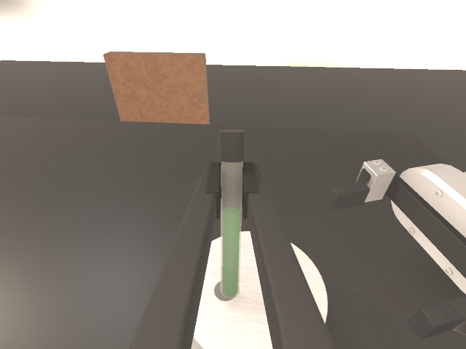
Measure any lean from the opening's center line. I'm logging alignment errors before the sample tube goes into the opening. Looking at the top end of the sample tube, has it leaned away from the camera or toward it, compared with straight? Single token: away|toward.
away
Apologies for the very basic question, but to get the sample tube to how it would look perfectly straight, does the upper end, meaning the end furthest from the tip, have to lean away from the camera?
No
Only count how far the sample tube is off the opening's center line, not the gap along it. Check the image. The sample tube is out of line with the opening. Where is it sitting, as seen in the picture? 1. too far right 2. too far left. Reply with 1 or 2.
1
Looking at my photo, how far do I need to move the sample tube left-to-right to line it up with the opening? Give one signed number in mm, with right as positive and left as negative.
-2.7 mm
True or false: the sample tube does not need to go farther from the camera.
False
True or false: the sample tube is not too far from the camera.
True
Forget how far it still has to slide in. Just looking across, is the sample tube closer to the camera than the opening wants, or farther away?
closer
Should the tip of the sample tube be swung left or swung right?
It should be swung right.
